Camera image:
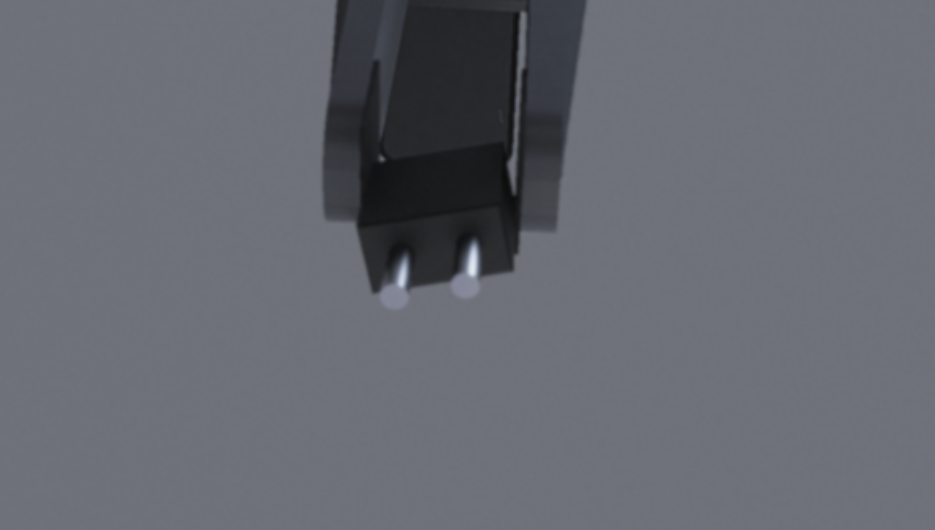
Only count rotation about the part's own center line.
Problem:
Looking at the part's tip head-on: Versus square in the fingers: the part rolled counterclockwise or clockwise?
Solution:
counterclockwise

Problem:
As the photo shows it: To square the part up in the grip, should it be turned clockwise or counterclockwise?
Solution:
clockwise
